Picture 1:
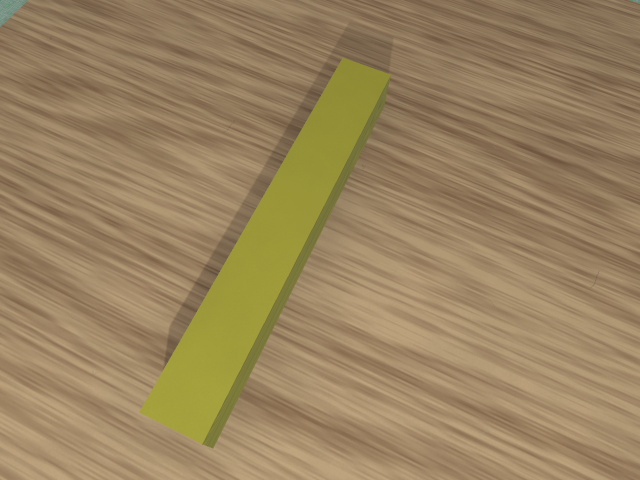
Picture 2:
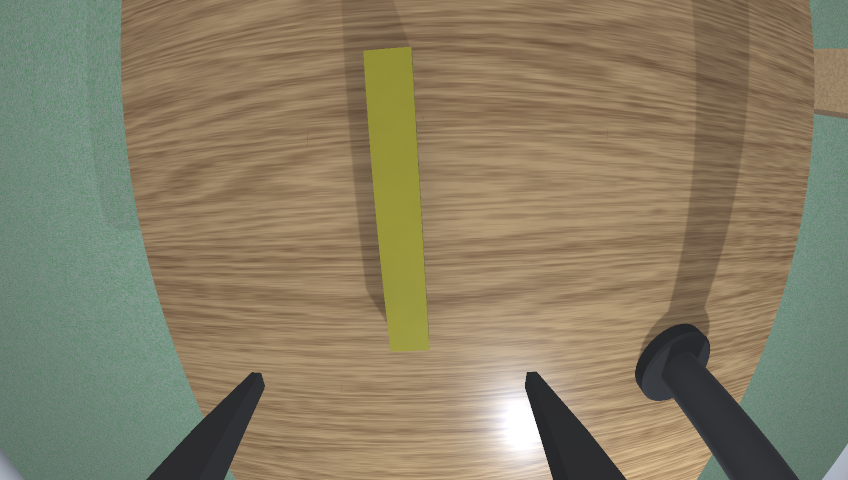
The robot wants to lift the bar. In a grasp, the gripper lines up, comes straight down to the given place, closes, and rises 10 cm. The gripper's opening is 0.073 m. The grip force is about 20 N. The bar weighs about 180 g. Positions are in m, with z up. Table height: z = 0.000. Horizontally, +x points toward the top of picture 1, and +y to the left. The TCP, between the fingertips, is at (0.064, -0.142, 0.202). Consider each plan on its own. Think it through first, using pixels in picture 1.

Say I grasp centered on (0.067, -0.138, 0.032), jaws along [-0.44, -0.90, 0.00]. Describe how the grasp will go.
Open fingertips: (227, 186) and (357, 244)
Their height above the table: 0.032 m
Way in: clear.
Between the pads: nothing. They close 0.003 m short of it.
Answer: The fingers miss it, and close on air.

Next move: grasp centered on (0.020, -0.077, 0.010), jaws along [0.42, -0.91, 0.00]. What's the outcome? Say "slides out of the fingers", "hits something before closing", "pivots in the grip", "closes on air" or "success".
Open fingertips: (95, 347) and (236, 288)
Their height above the table: 0.010 m
Way in: a finger hits the bar at (229, 271).
Answer: hits something before closing

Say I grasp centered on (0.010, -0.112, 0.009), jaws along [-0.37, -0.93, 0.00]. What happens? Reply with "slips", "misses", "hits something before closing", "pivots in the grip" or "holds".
Open fingertips: (170, 309) and (304, 363)
Their height above the table: 0.009 m
Way in: clear.
The fingers overlap it by 0.020 m from their tips.
Width at the pads: 0.030 m
Once gripped, the pads press on it head-on.
Weight: about 180 g
Center of mass: (285, 229), 0.061 m horizontally from the middle of where it's gripped
The pads can hold that.
Answer: holds

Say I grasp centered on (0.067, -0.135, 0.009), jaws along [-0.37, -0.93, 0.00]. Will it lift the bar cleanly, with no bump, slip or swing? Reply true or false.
Open fingertips: (225, 211) and (349, 256)
Their height above the table: 0.009 m
Way in: clear.
The fingers overlap it by 0.020 m from their tips.
Width at the pads: 0.030 m
Once gripped, the pads press on it head-on.
Weight: about 180 g
Center of mass: (285, 229), 0.001 m horizontally from the middle of where it's gripped
The pads can hold that.
Answer: true
